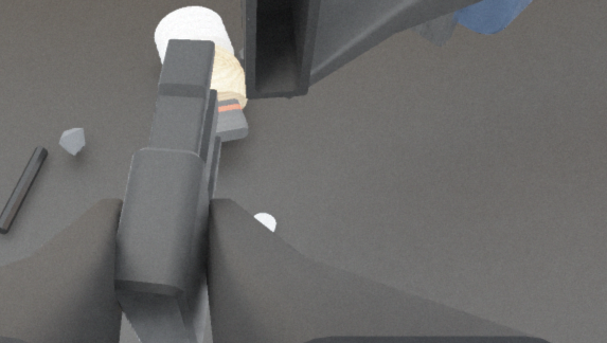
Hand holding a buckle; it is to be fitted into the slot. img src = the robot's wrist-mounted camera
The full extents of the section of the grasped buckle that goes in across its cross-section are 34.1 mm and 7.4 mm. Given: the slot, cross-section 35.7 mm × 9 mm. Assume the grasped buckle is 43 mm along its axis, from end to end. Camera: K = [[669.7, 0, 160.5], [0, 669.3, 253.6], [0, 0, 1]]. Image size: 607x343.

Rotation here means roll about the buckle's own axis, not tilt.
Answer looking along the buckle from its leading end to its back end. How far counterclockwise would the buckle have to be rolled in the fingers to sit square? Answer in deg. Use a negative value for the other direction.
6
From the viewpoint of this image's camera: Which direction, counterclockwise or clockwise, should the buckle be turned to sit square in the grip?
clockwise
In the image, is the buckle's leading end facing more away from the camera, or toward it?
away
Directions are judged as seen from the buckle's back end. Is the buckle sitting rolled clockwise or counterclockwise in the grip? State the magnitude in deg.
counterclockwise, 6 degrees
